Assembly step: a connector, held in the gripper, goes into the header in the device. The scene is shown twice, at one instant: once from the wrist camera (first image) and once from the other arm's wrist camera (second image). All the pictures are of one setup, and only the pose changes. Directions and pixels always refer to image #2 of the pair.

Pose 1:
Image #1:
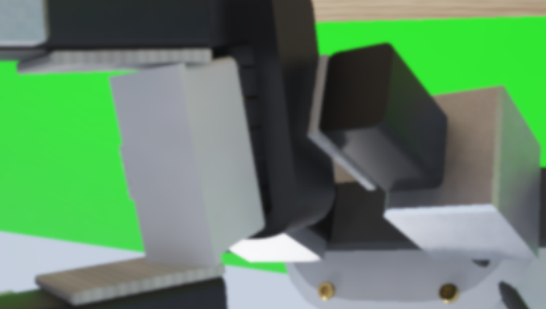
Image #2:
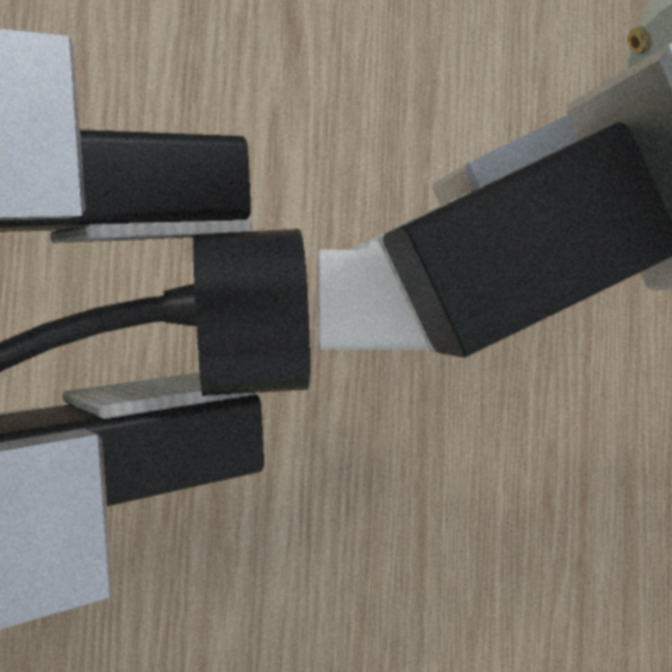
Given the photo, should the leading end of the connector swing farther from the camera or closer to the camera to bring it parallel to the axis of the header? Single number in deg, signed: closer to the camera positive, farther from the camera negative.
6.8
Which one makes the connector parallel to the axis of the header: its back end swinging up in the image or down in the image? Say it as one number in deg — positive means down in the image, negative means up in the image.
-2.7
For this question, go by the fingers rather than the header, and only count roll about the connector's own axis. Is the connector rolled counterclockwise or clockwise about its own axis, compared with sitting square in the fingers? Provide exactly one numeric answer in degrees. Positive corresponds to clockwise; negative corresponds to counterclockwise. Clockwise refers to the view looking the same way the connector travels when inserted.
-3.1
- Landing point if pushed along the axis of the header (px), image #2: [295, 297]

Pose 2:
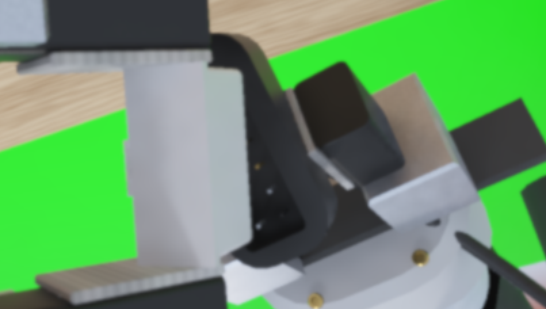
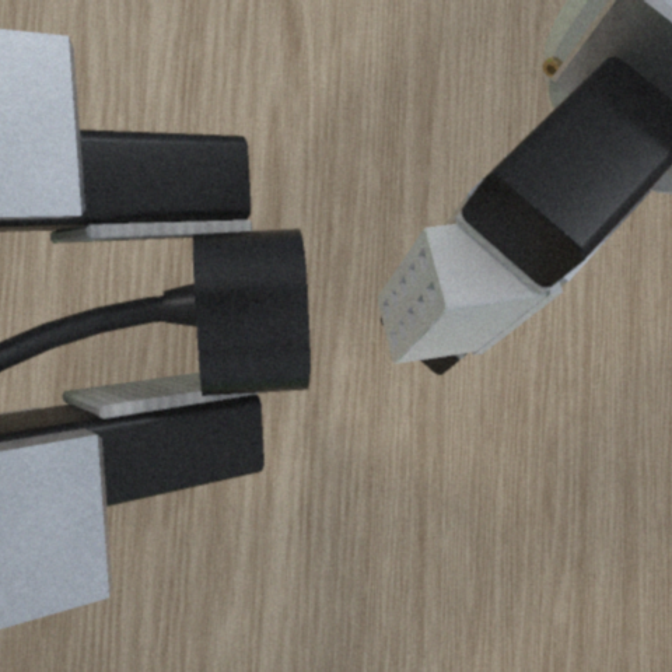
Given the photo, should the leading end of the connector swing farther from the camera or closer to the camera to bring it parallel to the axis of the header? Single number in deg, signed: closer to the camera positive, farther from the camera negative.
-6.0
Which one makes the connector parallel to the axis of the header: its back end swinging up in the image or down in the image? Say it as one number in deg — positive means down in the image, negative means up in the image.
4.9
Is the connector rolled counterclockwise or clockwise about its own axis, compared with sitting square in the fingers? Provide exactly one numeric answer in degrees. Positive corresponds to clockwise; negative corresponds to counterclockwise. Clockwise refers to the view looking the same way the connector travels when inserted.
0.0
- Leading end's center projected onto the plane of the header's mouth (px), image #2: [291, 308]

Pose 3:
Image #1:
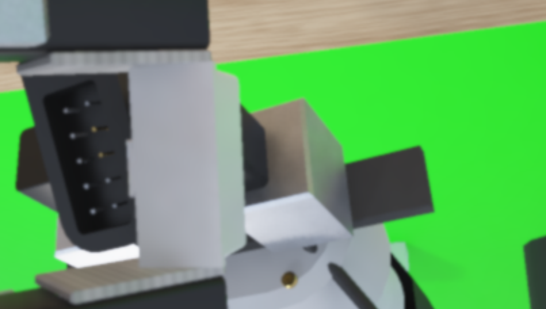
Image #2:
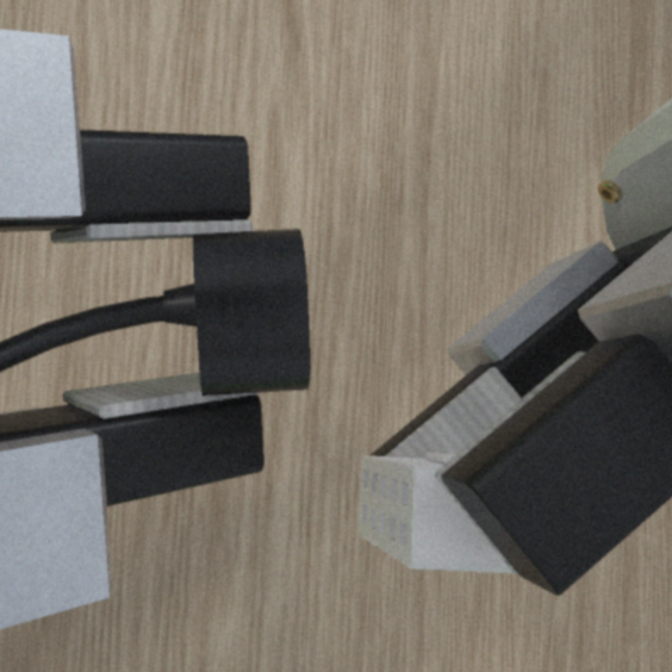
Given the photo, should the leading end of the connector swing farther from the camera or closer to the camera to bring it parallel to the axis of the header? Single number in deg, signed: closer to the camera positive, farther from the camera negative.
-3.7
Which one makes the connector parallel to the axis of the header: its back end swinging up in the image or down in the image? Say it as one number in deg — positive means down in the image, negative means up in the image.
-6.8
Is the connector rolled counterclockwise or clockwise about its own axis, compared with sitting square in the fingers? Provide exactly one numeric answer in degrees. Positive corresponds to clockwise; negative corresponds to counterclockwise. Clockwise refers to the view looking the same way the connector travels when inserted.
0.1
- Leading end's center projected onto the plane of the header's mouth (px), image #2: [308, 509]
